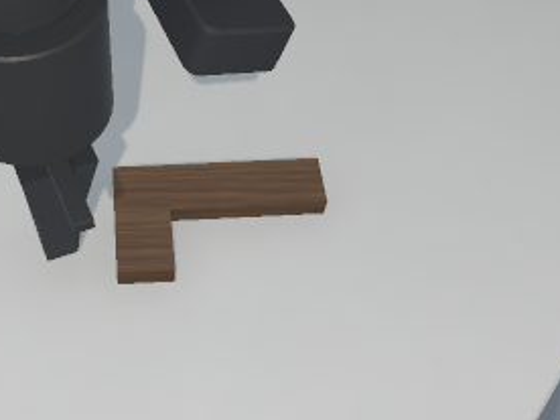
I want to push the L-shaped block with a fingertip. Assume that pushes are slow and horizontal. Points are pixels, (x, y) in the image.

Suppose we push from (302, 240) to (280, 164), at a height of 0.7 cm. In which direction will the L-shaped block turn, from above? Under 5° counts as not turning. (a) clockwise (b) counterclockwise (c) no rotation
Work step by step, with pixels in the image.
In the image, it goes mostly up.
The center of mass is at (200, 203).
The push's line passes right of the center of mass.
Pushing up, right of the center of mass, turns it counterclockwise.
Answer: b
